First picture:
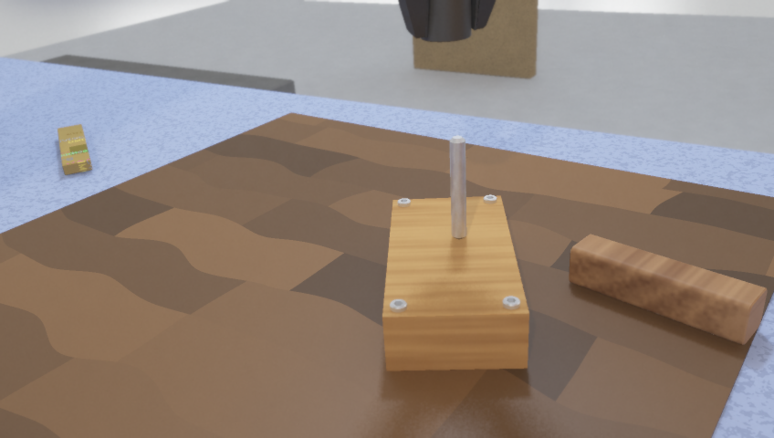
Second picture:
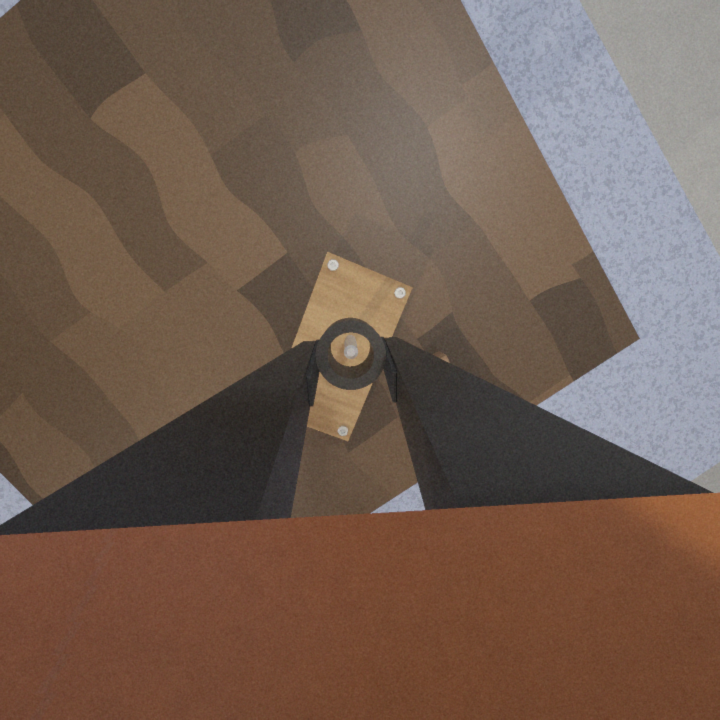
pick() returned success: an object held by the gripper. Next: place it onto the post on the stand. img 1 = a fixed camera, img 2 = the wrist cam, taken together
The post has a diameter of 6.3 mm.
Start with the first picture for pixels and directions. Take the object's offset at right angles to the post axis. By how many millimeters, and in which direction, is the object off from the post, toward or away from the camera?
6.9 mm away from the camera

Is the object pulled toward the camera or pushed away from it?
pushed

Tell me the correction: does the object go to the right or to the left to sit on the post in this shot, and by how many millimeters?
To the right, 3.6 millimeters

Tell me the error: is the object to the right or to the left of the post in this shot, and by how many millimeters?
To the left, 3.6 millimeters
